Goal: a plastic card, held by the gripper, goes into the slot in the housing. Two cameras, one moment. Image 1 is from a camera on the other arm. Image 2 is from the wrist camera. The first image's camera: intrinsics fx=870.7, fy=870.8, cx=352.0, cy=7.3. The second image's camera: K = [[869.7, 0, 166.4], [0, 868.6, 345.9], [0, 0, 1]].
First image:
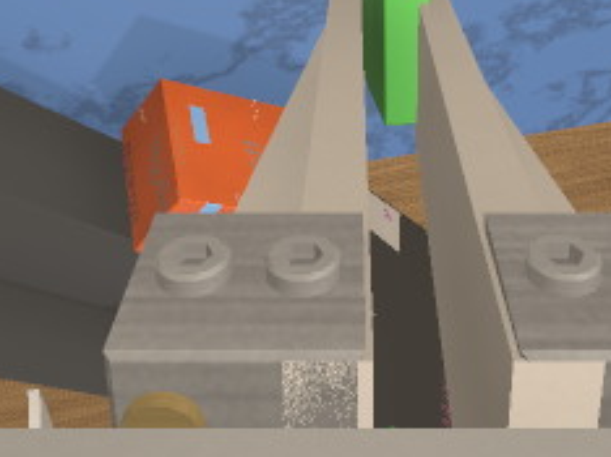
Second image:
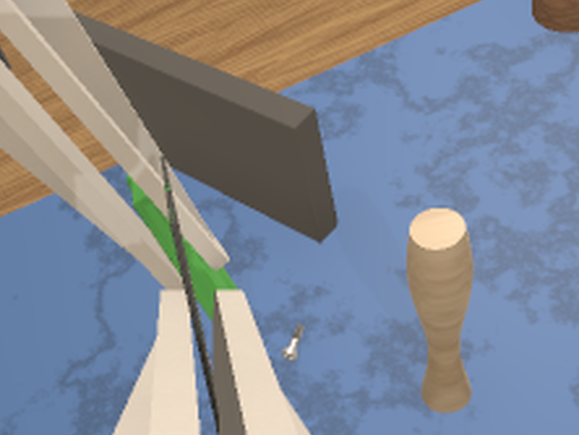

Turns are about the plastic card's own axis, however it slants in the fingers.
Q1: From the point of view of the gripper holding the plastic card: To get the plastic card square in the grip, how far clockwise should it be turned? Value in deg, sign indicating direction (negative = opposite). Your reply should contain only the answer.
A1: 13

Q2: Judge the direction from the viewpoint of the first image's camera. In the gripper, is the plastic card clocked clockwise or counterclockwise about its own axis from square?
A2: Clockwise
